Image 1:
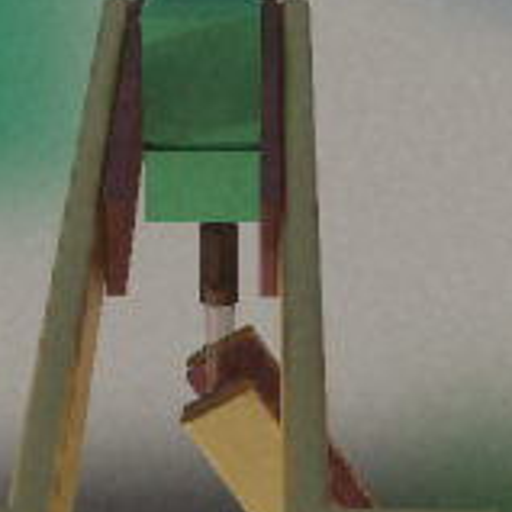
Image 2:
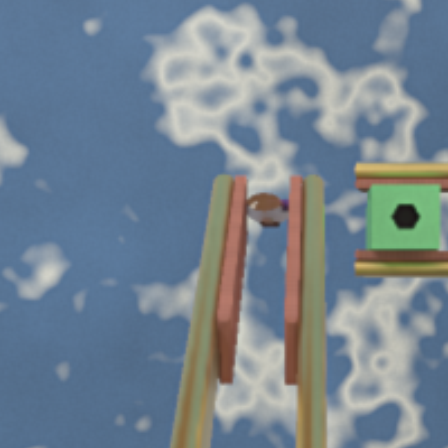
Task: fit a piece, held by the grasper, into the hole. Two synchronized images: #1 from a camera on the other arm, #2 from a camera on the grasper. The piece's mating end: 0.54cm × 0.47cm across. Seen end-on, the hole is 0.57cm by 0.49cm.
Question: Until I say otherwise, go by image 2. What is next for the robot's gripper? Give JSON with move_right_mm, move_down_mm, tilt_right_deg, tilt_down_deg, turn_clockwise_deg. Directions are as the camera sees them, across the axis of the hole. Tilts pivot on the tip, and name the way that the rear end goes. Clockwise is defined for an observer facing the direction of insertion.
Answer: {"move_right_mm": 24.9, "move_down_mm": -0.5, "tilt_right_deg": 0, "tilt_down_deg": 0, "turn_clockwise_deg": 0}
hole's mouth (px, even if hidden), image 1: [205, 195]
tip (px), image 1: [218, 226]
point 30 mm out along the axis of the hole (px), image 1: [207, 431]
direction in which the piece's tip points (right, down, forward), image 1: [0.01, -0.93, -0.37]
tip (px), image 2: [270, 214]
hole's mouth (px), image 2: [405, 216]
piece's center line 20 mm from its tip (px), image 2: [266, 206]
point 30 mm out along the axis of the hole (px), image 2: [419, 206]
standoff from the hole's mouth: 16 mm
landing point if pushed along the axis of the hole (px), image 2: [273, 219]
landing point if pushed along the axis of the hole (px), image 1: [218, 107]
